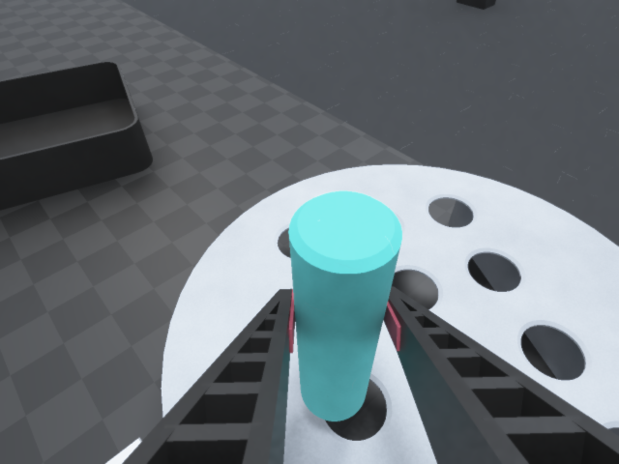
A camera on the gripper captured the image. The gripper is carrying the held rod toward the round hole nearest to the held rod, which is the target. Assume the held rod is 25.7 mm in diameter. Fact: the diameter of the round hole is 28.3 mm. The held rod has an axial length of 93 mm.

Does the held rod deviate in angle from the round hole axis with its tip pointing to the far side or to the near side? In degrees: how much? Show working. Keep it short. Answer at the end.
Tip at (333, 388)
50 mm back along its center line: (338, 322)
If it were straight, that would be at (338, 322)
The difference has a component of 0.0 px to the near side
At about 2.91 px/mm, that's 0.0 / 2.91 = 0.0 mm
Its back end leans asin(0.0 / 50) = 0° that way
Answer: 0°
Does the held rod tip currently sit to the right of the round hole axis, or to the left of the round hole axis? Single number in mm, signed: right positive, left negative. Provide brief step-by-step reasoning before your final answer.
Tip at (333, 388), round hole at (354, 404)
Gap along the axis ≈ 18.7 mm
Pushed straight in, it lands at (331, 406)
Its miss has a component of 22.2 px left
Scale that way ≈ 2.35 px/mm
Offset = 22.2 / 2.35 = 9.4 mm
Answer: -9.4
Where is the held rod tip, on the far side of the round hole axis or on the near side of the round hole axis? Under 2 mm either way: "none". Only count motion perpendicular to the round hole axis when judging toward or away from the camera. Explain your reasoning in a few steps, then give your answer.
Tip at (333, 388), round hole at (354, 404)
Gap along the axis ≈ 18.7 mm
Pushed straight in, it lands at (331, 406)
Its miss has a component of 6.1 px to the near side
Scale that way ≈ 2.37 px/mm
Offset = 6.1 / 2.37 = 2.6 mm
Answer: near side
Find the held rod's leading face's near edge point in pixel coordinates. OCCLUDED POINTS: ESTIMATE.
(328, 416)
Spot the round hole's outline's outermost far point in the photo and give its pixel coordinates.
(357, 373)
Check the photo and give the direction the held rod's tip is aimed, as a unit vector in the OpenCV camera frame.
[0.01, 0.69, 0.73]
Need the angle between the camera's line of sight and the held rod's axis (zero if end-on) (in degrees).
22°
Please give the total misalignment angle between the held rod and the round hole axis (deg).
0°
